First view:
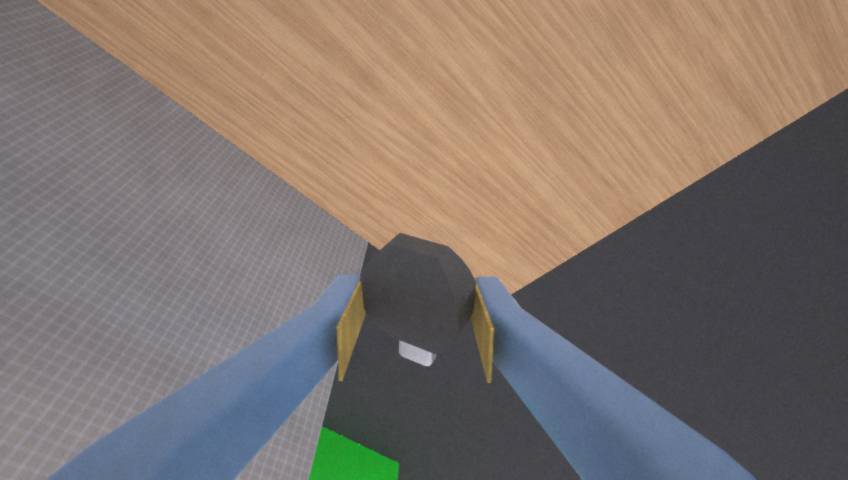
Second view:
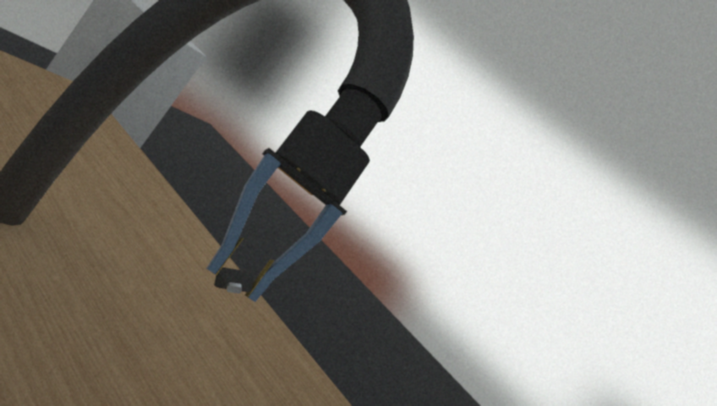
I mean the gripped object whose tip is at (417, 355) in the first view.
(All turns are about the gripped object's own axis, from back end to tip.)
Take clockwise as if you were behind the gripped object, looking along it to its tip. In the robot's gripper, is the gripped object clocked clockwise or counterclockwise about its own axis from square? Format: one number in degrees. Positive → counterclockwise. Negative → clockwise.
-27
